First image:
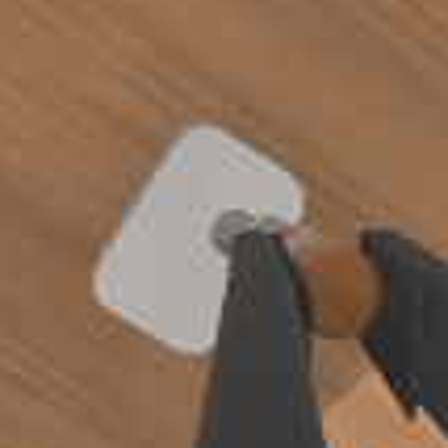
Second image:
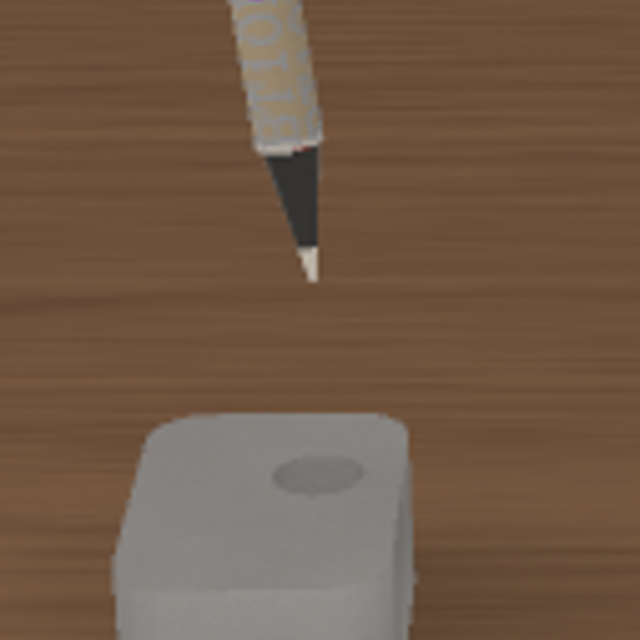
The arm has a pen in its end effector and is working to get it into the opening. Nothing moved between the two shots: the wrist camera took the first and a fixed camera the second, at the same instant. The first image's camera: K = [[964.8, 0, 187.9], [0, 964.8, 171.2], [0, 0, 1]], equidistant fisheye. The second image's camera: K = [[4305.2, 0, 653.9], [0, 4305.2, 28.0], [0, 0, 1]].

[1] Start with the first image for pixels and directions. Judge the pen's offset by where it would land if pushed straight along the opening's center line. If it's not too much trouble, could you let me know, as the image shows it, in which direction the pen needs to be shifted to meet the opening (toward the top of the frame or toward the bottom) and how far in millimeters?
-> Toward the bottom of the frame, 6 mm
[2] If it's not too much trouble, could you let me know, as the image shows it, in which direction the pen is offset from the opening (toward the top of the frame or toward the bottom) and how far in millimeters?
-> Toward the top of the frame, 6 mm
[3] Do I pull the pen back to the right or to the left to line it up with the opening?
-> left
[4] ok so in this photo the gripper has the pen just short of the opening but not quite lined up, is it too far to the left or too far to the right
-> too far to the right
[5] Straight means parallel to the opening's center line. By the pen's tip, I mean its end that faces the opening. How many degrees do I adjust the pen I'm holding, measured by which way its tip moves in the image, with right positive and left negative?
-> -3°
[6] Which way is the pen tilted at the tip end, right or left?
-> Right
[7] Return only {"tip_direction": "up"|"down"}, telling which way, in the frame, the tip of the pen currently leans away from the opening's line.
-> {"tip_direction": "down"}
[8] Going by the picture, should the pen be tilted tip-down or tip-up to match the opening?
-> tip-up
